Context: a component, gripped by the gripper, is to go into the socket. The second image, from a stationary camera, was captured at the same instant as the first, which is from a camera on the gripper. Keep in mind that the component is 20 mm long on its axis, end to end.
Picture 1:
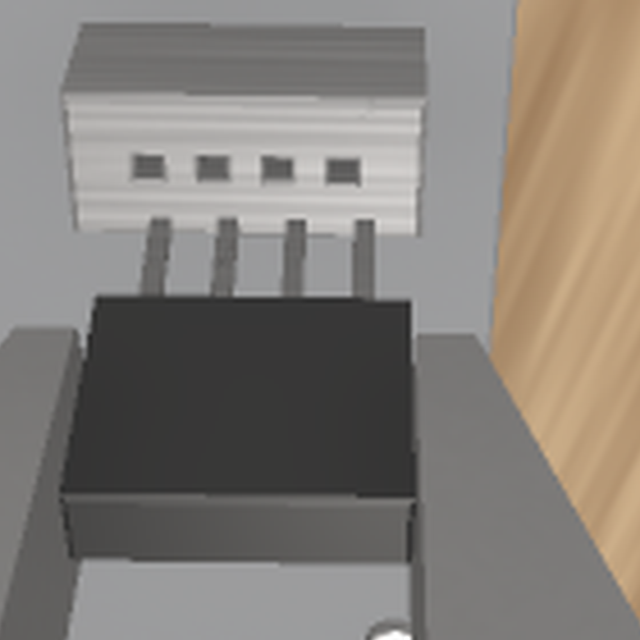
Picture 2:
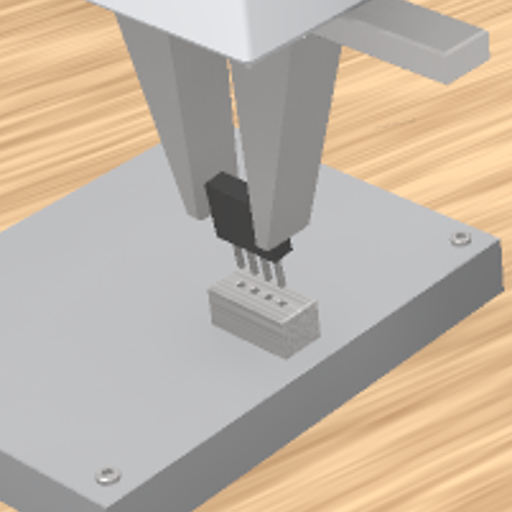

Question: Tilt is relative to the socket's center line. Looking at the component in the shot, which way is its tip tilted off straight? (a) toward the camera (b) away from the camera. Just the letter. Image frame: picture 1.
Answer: a

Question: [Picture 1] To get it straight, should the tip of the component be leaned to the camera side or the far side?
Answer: Lean it 6.5° to the far side.

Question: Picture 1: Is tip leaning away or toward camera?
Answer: toward

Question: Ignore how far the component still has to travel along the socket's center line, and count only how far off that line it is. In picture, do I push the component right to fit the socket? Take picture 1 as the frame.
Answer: No

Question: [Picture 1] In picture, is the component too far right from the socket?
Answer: Yes
